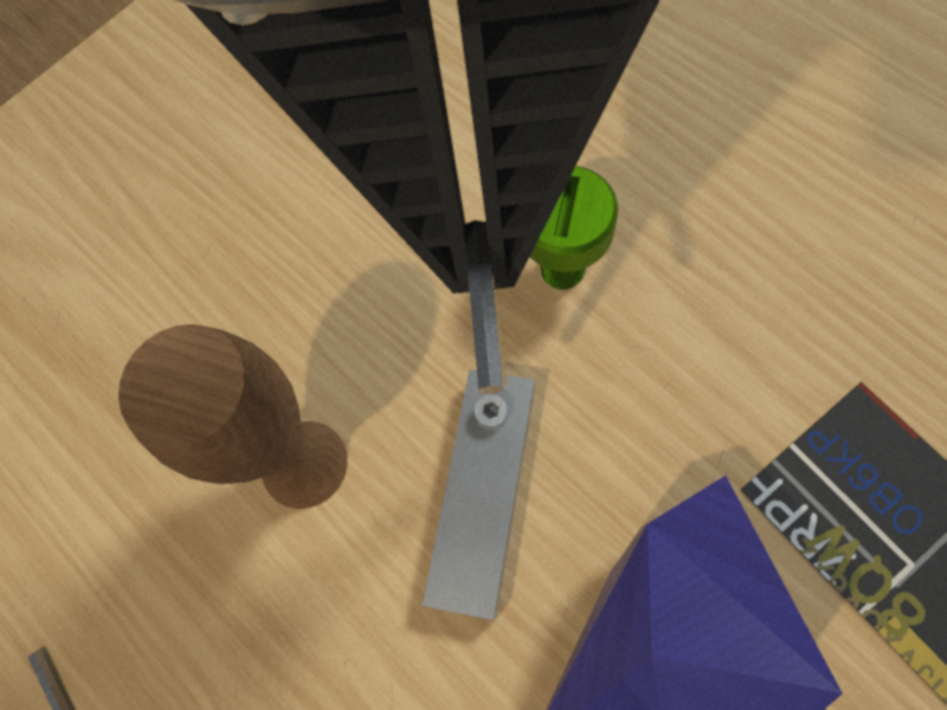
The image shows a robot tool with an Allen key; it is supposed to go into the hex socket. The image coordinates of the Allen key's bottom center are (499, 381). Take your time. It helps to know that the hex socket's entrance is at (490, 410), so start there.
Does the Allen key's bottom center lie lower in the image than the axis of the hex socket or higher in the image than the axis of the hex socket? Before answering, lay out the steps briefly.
Bottom at (499, 381), hex socket at (490, 410)
Gap along the axis ≈ 32.3 mm
Pushed straight in, it lands at (504, 412)
Its miss has a component of 2.2 px down in the image
Scale that way ≈ 3.16 px/mm
Offset = 2.2 / 3.16 = 0.7 mm
Final answer: Lower
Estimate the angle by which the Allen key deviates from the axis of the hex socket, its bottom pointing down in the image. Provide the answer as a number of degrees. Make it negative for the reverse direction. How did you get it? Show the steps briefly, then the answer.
Bottom at (499, 381)
50 mm back along its center line: (487, 305)
If it were straight, that would be at (487, 310)
The difference has a component of 5.3 px up in the image
At about 4.51 px/mm, that's 5.3 / 4.51 = 1.2 mm
Its tail end leans asin(1.2 / 50) = 1° that way, so its bottom points down in the image
Final answer: 1
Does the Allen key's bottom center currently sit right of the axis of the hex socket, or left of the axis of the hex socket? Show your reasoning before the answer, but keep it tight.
Bottom at (499, 381), hex socket at (490, 410)
Gap along the axis ≈ 32.3 mm
Pushed straight in, it lands at (504, 412)
Its miss has a component of 14.1 px right
Scale that way ≈ 3.26 px/mm
Offset = 14.1 / 3.26 = 4.3 mm
Final answer: Right
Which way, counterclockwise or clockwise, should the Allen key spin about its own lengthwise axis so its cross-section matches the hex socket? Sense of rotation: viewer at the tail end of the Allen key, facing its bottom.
Clockwise
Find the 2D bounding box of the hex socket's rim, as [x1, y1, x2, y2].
[482, 402, 498, 418]
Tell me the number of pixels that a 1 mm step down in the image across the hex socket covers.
3.2
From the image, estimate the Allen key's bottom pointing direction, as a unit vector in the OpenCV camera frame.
[0.08, 0.35, 0.93]
